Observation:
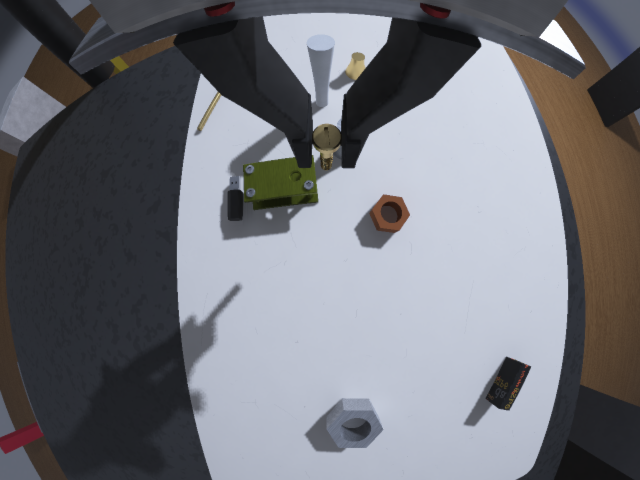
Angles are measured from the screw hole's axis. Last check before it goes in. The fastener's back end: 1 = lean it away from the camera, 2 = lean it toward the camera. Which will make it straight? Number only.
1

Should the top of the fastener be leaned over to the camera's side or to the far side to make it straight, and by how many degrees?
To the far side, 6 degrees.

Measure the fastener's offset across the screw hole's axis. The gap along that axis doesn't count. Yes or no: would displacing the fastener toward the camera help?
No

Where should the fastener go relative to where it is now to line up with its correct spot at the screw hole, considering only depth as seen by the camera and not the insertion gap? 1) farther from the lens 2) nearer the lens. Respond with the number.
1

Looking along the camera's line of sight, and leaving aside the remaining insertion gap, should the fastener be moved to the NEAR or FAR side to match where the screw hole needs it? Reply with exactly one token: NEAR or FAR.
FAR

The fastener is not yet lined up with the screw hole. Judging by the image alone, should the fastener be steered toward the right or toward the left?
Toward the left

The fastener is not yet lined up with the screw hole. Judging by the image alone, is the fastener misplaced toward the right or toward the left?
Toward the right

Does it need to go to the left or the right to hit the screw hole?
left
